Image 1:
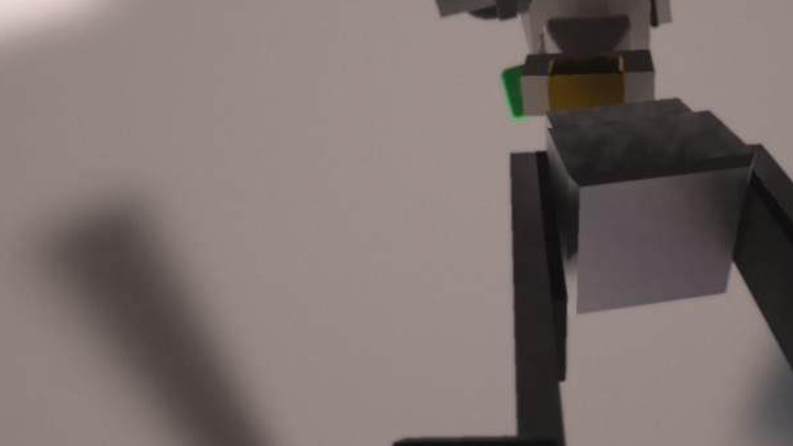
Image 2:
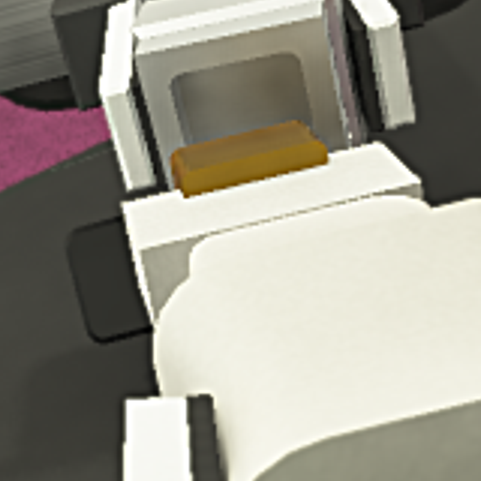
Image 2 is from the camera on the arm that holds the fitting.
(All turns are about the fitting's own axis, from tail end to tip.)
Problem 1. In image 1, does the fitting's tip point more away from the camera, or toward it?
toward
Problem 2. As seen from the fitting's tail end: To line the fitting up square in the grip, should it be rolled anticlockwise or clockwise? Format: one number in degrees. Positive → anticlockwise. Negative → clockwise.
-8
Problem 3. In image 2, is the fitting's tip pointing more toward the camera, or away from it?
away
